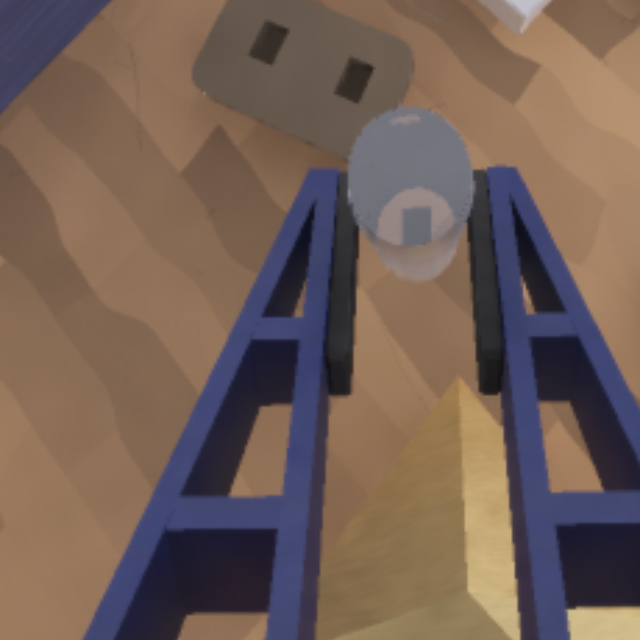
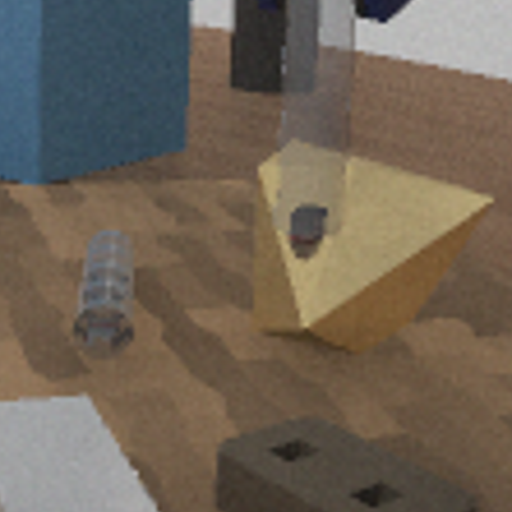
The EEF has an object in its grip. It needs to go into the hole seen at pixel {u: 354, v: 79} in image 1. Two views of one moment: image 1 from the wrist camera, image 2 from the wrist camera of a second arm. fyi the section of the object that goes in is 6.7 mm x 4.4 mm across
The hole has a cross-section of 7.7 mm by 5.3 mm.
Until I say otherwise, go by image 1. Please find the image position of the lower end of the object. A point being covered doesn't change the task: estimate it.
(417, 237)
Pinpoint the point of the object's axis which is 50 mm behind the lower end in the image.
(412, 200)
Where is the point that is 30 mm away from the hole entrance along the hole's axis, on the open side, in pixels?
(343, 46)
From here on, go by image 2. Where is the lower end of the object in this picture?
(305, 257)
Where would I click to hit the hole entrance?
(294, 450)
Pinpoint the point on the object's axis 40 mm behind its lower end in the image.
(320, 37)
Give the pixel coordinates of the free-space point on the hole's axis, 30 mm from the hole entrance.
(311, 274)
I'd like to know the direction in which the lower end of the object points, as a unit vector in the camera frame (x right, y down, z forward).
[-0.01, 0.90, 0.44]
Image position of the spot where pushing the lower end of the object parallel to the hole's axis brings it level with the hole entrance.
(294, 380)
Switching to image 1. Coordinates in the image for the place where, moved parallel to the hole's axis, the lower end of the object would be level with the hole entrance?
(417, 241)
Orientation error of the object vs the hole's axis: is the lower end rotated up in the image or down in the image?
down
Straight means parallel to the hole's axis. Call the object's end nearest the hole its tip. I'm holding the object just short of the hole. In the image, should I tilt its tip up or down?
Up
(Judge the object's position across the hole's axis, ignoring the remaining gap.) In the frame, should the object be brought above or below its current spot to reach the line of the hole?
Above
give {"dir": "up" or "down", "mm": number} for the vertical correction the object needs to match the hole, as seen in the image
{"dir": "up", "mm": 28}
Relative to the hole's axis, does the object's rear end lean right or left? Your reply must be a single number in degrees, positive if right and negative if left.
-0.6
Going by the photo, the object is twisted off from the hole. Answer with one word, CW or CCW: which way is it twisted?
CCW
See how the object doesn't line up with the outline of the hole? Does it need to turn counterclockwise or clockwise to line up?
clockwise
